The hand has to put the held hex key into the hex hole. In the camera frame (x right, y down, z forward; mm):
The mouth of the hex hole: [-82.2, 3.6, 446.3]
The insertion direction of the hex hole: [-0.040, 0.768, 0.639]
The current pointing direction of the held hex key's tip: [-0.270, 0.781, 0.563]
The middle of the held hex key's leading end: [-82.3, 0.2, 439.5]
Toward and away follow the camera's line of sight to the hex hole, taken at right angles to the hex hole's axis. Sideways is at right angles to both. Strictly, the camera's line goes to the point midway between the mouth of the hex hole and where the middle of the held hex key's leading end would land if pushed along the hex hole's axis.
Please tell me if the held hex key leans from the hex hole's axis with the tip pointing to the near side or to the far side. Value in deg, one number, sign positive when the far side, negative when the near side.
-1
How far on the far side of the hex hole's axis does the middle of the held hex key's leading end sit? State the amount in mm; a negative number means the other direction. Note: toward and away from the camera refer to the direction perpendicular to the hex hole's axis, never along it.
-2.9
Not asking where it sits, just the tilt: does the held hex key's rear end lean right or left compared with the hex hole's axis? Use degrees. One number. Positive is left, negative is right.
-14
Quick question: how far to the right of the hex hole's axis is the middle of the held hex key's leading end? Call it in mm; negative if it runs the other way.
-1.0
